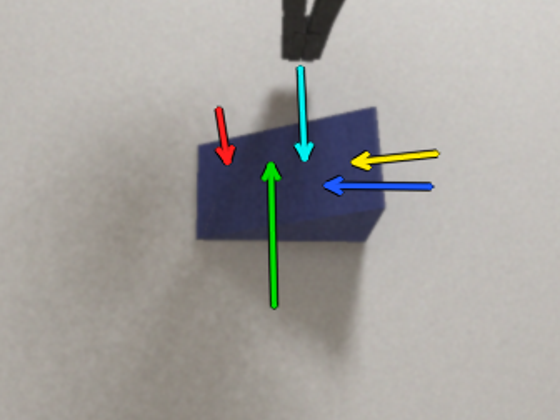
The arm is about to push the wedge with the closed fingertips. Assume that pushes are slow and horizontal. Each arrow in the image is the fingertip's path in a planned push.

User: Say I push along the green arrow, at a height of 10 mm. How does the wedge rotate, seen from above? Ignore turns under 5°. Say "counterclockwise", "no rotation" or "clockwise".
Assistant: clockwise
